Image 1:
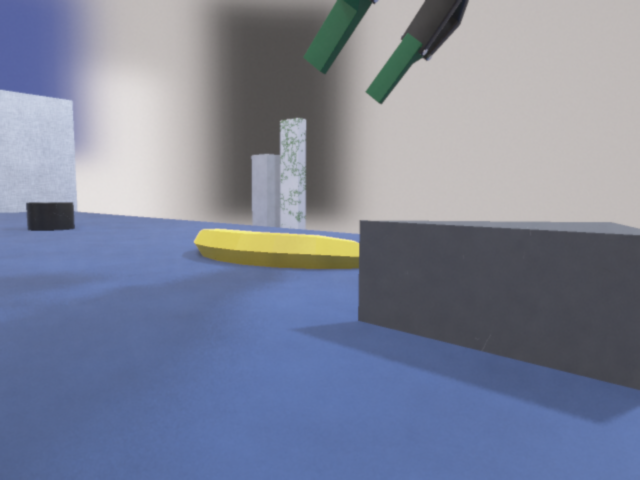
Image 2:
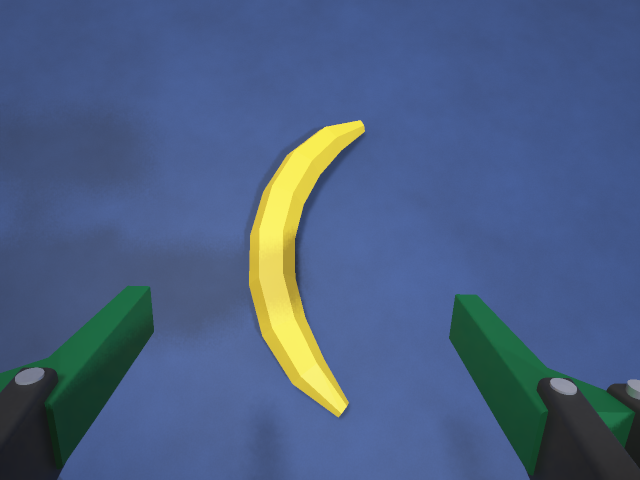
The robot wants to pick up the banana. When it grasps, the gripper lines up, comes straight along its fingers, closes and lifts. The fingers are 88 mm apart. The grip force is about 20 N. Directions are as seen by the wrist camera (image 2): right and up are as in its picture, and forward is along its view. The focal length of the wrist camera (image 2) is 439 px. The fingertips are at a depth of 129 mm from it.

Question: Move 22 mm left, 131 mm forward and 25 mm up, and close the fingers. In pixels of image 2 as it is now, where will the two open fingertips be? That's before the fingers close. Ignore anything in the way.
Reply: (200, 231) and (349, 235)

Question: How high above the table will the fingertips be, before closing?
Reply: 12 mm

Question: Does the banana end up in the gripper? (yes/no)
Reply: yes

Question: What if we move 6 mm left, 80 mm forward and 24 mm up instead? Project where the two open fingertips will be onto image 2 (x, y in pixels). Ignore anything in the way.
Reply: (204, 231) and (389, 237)

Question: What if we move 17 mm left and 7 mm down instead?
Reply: (94, 332) and (395, 339)
